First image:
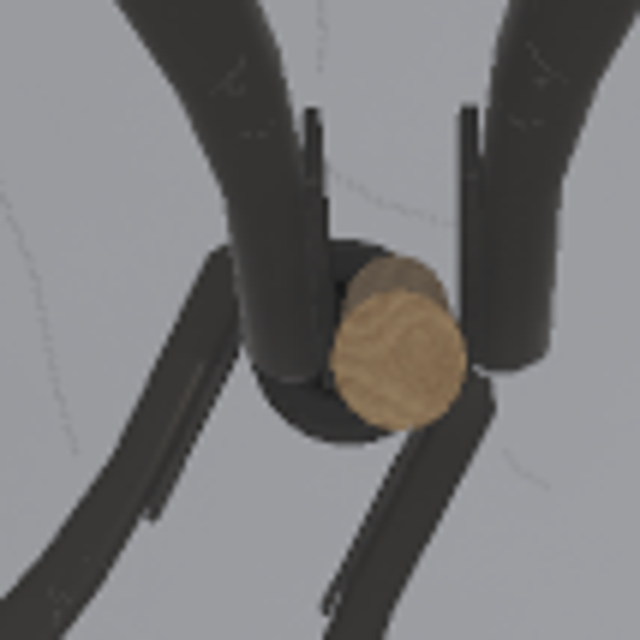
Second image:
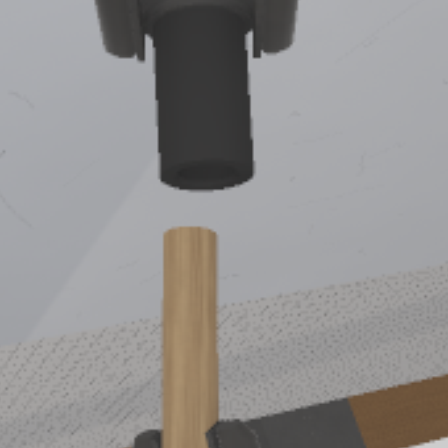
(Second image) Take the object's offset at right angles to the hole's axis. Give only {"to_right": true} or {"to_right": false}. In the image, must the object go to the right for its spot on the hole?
{"to_right": true}
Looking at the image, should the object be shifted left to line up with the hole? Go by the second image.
No
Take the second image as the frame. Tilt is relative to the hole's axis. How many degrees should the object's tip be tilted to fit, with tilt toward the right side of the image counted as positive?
-3°
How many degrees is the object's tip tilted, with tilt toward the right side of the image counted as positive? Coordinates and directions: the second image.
3°
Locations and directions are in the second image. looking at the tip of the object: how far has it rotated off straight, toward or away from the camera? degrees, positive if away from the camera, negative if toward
+4°
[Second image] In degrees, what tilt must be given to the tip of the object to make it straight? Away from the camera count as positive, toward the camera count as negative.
-4°
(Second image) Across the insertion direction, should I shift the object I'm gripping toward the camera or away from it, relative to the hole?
I should shift it toward the camera.
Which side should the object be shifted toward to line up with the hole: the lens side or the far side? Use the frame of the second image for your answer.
the lens side
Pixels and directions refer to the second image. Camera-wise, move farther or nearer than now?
Nearer
